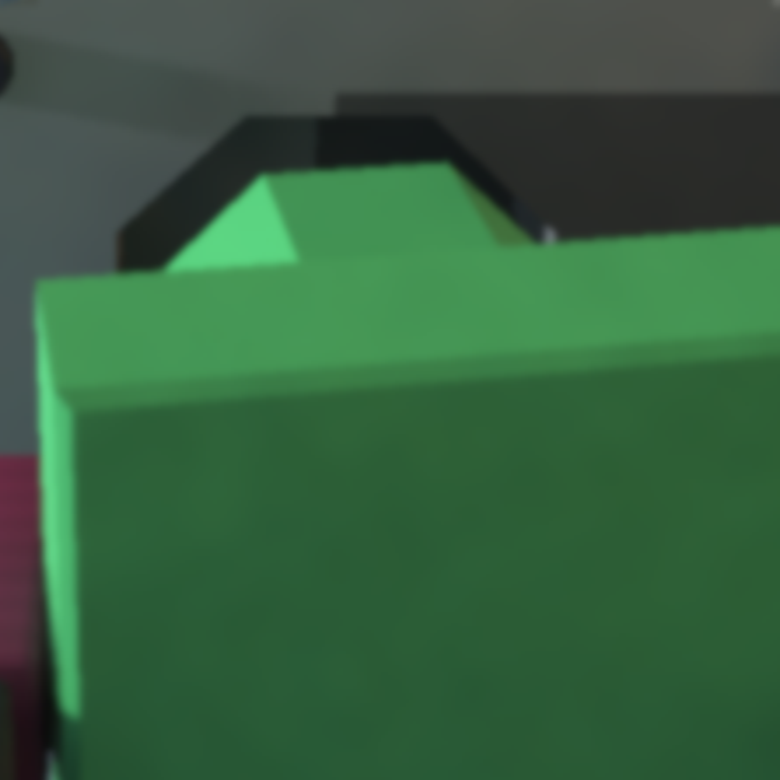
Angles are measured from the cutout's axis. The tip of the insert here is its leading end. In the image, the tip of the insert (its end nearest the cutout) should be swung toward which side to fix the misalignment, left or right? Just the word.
right
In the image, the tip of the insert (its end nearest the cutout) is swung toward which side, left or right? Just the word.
left
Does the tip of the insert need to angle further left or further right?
Further right
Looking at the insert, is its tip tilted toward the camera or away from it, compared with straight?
toward
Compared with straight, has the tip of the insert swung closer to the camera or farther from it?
closer
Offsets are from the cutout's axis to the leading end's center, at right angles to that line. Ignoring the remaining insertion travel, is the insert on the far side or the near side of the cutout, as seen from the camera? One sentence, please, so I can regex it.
It is on the near side.
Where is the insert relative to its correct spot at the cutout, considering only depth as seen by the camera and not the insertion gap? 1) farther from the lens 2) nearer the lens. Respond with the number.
2
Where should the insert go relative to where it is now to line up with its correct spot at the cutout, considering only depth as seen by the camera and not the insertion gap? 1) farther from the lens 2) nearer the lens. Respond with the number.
1
